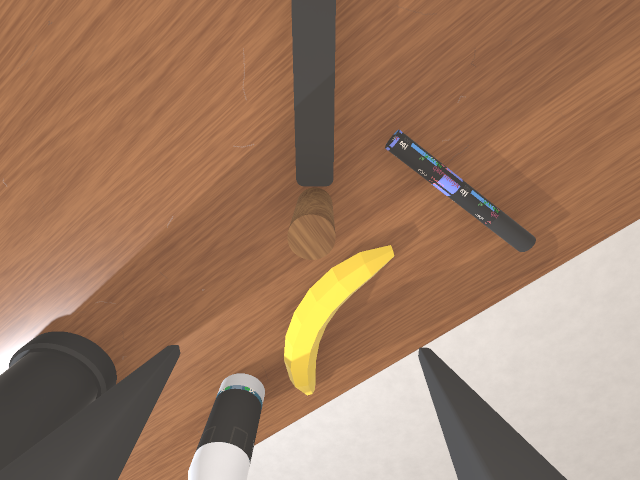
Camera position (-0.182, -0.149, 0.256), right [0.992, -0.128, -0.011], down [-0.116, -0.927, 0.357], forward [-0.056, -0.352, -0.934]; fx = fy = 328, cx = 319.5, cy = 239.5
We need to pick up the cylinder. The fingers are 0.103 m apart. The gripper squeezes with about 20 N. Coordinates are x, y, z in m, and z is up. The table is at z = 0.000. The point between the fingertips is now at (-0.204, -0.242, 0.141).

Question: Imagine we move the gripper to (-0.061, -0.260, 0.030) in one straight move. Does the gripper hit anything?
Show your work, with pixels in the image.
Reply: Path of the gripper's tip: (298, 350) to (503, 251)
Height above the table: 0.141 m to 0.030 m
Nothing is in the way.
Answer: No.

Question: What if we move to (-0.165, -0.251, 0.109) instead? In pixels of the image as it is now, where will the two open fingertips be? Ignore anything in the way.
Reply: (282, 315) and (477, 317)

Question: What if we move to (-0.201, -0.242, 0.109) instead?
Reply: (211, 307) and (408, 309)
